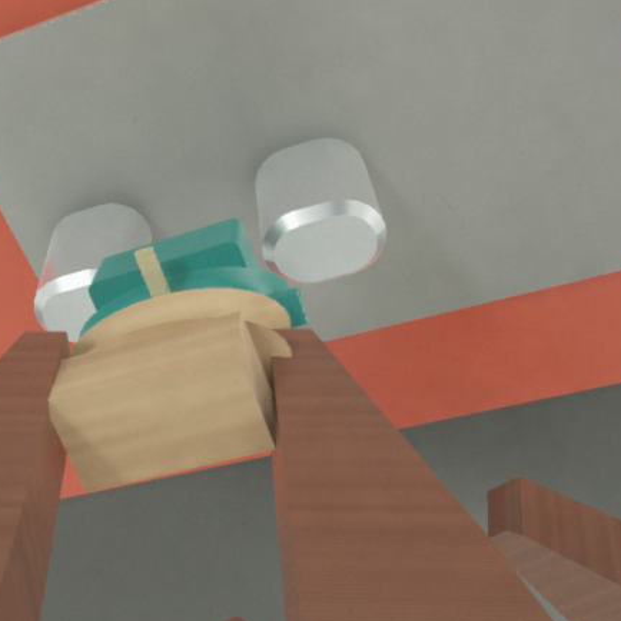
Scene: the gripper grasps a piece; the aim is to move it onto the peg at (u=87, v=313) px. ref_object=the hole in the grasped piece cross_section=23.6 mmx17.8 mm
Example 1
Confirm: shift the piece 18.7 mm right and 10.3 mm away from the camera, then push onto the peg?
No. That move goes the wrong way. Tilt the piece's back end 6° right and 11° away from the camera, pivoting on its leading end. Move the piece 18.7 mm left and 10.3 mm away from the camera. Then push it straight on.
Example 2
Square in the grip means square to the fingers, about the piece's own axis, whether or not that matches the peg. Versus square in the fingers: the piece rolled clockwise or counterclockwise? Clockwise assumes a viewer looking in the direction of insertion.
Counterclockwise
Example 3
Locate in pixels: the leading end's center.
[187, 289]
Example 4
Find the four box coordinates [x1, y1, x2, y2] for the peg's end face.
[42, 283, 133, 341]
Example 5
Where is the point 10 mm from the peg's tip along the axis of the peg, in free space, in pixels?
[81, 346]
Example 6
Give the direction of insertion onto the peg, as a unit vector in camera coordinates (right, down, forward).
[0.08, -0.55, 0.83]
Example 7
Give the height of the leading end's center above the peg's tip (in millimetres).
2.5 mm
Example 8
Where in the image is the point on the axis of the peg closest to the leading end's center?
[86, 321]
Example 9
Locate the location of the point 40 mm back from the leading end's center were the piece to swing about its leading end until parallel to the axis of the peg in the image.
[183, 452]
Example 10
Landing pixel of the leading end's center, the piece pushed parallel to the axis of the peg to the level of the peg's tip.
[188, 282]
